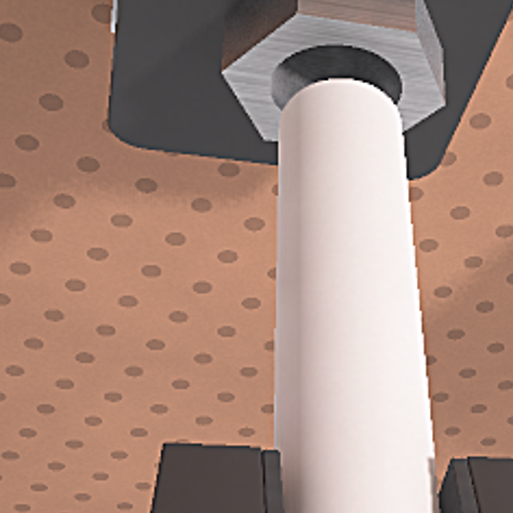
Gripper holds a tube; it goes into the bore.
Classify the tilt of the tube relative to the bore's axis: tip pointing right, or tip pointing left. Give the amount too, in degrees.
1 deg left
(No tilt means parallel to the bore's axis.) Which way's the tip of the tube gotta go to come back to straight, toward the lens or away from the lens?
Toward
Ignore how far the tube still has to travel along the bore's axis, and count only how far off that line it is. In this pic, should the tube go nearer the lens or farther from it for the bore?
Farther
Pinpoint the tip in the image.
(340, 128)
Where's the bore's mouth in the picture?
(336, 88)
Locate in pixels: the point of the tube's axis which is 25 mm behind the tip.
(345, 256)
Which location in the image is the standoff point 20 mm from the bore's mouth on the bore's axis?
(336, 207)
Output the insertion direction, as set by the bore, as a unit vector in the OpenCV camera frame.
[-0.06, -0.84, 0.53]
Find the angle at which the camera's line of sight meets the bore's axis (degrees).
50
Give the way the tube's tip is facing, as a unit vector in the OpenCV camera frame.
[-0.11, -0.69, 0.72]
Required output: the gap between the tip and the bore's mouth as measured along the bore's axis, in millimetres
8
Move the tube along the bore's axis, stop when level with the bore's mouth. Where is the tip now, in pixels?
(340, 85)
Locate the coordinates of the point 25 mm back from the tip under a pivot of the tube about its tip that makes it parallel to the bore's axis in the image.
(341, 287)
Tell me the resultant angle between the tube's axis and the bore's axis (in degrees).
14
